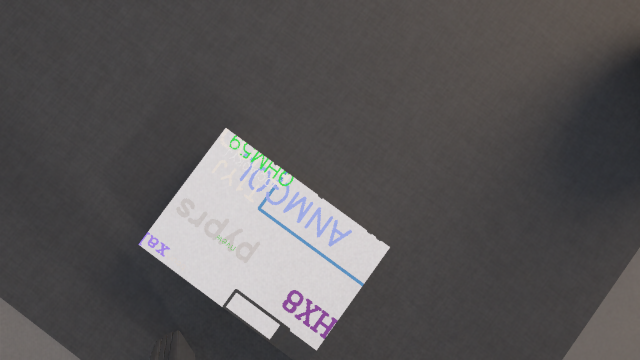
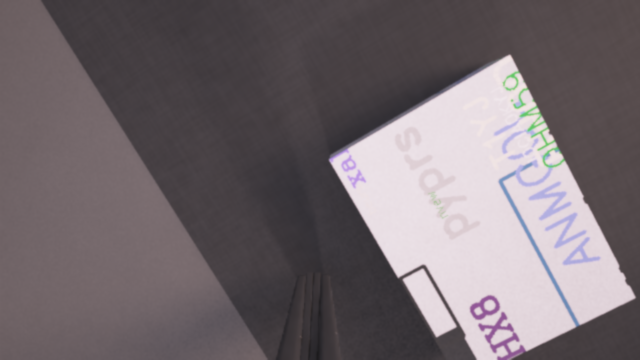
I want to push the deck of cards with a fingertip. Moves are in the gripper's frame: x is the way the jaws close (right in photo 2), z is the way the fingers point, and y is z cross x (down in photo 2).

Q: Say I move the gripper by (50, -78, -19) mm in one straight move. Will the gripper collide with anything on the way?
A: No.

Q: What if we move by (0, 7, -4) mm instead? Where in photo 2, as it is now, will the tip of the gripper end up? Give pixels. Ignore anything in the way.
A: (315, 309)
